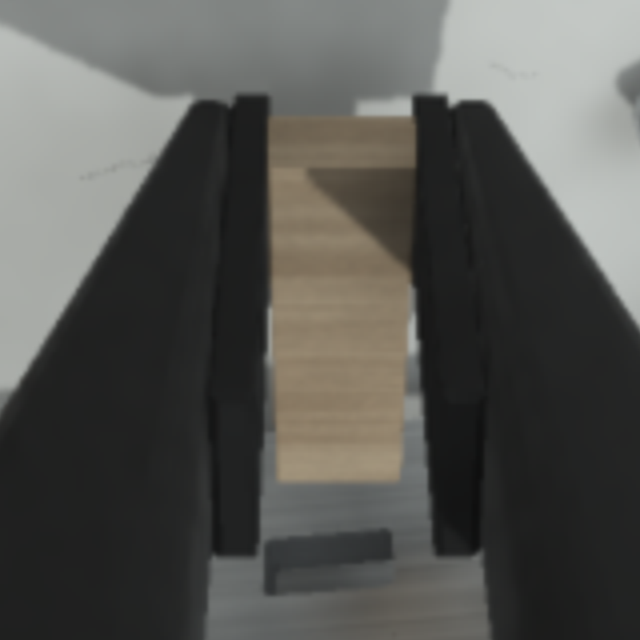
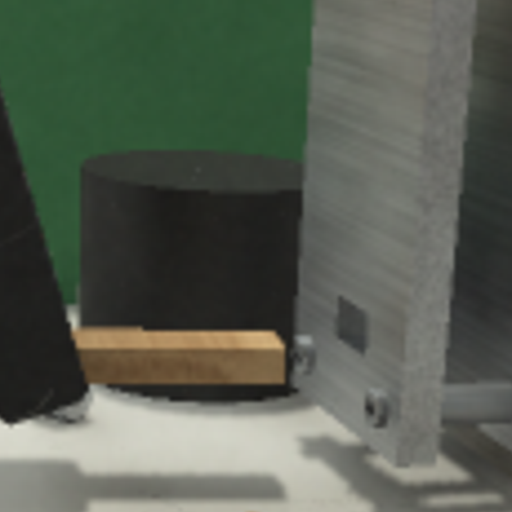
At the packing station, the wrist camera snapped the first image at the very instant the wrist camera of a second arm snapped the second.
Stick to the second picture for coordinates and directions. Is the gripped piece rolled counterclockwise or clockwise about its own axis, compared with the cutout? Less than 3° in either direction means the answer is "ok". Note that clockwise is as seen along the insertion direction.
ok
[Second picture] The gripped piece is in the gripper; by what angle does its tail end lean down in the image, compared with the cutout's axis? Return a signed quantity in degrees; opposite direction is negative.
-2
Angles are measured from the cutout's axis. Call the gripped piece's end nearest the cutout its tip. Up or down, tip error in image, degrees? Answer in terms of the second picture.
Down 2°
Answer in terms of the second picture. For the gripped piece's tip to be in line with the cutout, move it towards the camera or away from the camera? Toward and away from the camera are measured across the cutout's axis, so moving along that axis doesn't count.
Towards
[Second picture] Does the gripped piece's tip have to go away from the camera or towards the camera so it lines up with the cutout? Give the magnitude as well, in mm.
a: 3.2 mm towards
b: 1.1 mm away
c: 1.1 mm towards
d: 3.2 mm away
a
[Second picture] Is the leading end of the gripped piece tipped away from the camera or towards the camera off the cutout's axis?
Towards
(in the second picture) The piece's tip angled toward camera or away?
toward
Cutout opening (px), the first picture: (327, 562)
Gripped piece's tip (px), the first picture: (338, 457)
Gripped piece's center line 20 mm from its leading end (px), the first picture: (340, 293)
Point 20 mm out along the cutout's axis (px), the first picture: (279, 420)
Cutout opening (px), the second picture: (351, 325)
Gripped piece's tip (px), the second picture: (278, 357)
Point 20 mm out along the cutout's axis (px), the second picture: (190, 330)
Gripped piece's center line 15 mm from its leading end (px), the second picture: (153, 356)
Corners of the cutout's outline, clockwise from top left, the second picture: (338, 294), (368, 313), (365, 357), (335, 336)
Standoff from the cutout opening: 8.3 mm
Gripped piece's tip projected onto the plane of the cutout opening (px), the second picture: (343, 355)
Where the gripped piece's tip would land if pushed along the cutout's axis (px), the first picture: (355, 513)
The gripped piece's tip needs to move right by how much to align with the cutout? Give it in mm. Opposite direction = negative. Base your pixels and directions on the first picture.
-3.2
